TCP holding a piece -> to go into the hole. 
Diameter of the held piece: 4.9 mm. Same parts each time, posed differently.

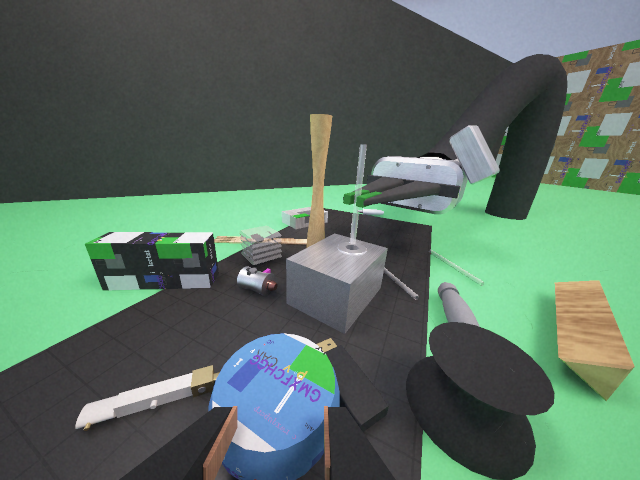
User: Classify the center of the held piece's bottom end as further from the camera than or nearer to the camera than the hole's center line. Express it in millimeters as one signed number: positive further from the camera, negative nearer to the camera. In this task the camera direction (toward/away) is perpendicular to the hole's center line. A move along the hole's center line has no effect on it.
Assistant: 0.0
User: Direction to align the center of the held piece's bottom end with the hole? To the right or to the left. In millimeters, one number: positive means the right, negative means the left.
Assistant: 0.0
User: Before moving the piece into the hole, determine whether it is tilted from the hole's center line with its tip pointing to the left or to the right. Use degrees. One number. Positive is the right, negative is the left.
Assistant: 0
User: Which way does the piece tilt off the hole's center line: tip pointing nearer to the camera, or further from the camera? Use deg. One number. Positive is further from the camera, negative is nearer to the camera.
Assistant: 0
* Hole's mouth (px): (352, 247)
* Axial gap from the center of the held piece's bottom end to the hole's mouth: 4.2 mm

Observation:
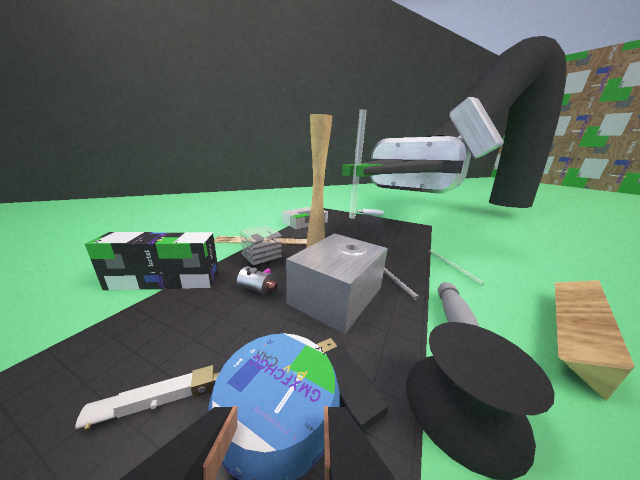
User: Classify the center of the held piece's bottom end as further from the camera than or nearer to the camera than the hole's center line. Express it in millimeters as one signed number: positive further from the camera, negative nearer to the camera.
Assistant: 1.3
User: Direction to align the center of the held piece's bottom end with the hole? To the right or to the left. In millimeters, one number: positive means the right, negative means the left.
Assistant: 2.7
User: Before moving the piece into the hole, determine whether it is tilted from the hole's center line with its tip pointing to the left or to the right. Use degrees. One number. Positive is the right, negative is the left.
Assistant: 0
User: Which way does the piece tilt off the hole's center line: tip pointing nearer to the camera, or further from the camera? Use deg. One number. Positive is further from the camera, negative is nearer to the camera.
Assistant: 0
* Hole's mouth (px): (352, 247)
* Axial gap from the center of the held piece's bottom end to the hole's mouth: 26.1 mm

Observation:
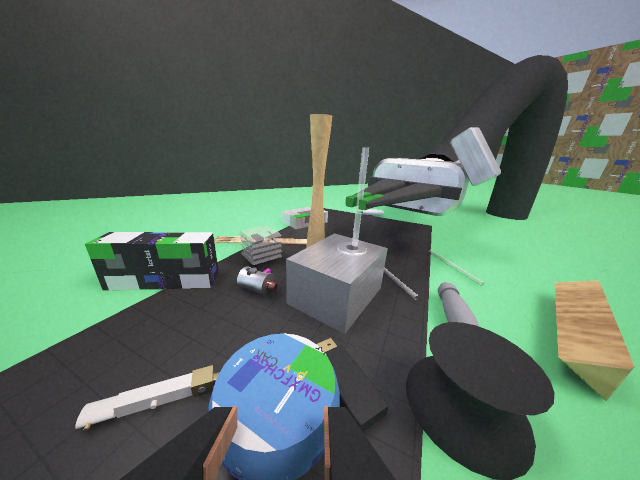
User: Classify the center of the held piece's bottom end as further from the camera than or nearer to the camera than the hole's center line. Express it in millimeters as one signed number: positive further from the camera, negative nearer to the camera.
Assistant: 0.0
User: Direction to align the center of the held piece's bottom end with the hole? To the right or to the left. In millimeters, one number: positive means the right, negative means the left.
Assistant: -2.1
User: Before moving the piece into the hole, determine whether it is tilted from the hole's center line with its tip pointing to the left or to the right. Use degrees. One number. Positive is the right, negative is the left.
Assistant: 0
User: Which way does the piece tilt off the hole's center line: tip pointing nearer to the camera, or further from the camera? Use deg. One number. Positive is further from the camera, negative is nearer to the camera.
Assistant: 0
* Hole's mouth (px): (352, 247)
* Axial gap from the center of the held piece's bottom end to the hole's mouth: 2.3 mm

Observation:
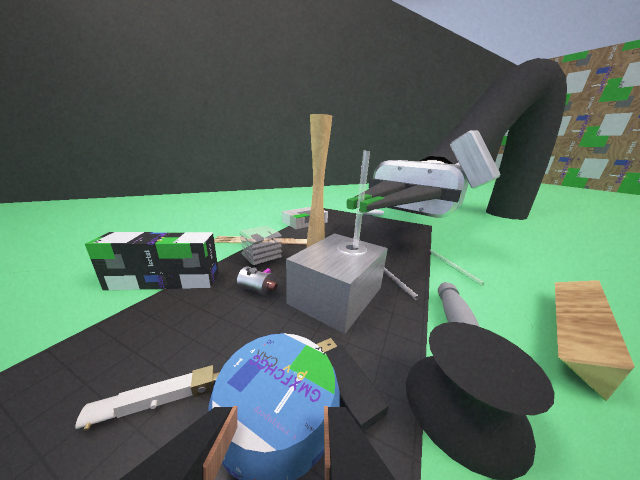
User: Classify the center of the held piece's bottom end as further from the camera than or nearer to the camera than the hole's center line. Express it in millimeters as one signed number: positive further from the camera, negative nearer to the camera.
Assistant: 1.8
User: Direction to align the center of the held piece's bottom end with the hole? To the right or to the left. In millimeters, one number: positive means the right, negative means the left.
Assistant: -2.8
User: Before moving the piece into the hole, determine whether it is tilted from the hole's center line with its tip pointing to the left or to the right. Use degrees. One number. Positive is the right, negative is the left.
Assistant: 0
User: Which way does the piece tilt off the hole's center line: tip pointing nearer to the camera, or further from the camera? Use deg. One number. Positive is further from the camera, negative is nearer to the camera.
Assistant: 0
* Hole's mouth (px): (352, 247)
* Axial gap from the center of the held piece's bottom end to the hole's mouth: 0.2 mm

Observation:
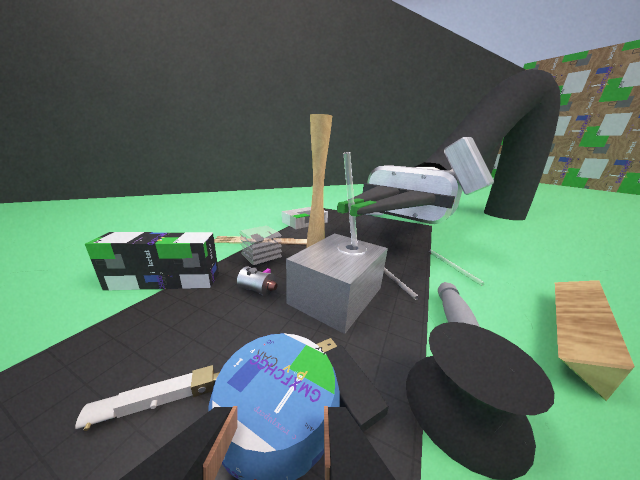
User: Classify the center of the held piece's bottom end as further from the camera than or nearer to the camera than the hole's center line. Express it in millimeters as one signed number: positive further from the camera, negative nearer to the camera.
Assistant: 3.7
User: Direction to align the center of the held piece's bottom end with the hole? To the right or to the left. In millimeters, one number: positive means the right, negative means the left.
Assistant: -2.0
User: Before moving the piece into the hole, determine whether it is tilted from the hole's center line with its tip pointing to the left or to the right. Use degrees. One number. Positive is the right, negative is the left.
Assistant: 9
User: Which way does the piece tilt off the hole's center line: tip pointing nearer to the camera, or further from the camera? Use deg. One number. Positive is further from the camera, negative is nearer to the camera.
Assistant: 12
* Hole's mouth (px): (352, 247)
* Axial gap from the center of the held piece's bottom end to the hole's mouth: 1.0 mm

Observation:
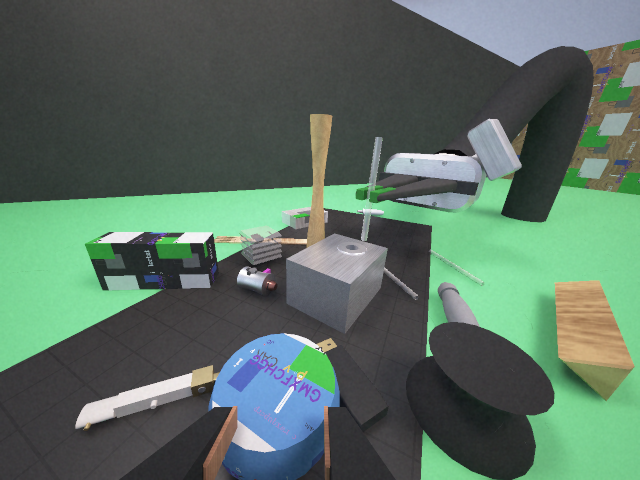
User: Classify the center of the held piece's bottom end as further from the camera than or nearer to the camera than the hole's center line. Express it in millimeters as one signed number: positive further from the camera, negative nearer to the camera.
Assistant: -3.0
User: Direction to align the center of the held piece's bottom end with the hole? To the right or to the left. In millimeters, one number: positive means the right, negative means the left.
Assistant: -8.9
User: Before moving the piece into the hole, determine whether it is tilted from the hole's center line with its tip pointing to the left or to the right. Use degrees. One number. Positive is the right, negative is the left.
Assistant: -1
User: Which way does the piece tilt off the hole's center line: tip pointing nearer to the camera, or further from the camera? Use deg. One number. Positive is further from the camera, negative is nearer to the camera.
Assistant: 0
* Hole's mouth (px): (352, 247)
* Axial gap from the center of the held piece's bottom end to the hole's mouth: 9.3 mm

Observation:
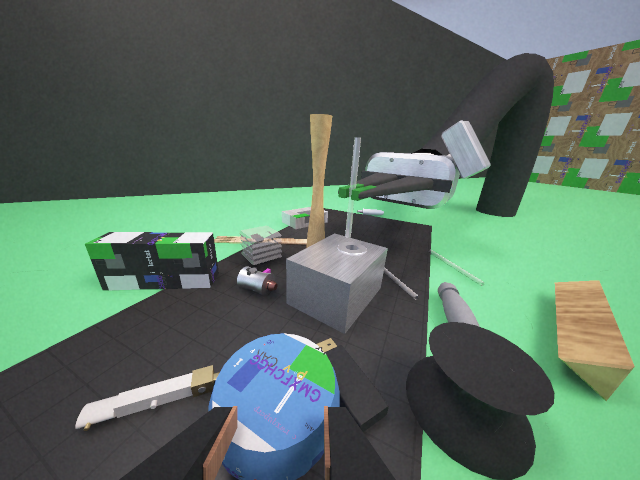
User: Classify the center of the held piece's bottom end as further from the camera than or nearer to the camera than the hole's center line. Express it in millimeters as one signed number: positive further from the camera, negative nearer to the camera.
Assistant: 2.5
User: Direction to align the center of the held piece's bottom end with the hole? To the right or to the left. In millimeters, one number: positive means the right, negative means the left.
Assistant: 4.5
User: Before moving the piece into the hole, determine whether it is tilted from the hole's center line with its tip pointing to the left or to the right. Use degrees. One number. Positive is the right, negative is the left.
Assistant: 0
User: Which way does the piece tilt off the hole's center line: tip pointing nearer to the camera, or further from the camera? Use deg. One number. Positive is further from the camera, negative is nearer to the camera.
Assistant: 0
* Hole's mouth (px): (352, 247)
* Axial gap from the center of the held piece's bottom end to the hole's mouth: 8.6 mm

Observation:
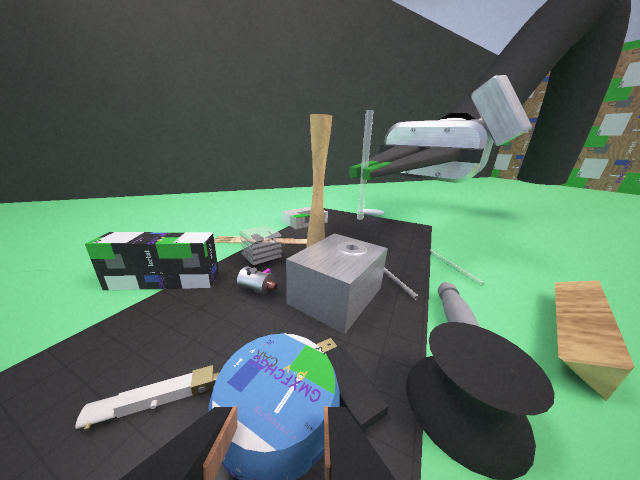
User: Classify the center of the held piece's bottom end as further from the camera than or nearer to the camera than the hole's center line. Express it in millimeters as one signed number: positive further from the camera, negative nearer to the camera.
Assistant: 2.2
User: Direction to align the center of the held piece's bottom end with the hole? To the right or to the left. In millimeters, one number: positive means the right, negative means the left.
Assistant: -3.8
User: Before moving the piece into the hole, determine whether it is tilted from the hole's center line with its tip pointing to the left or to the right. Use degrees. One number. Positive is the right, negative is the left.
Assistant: 2
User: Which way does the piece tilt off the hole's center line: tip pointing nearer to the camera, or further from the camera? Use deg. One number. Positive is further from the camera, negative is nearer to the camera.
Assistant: 6
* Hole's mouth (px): (352, 247)
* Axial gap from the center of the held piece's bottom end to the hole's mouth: 25.6 mm
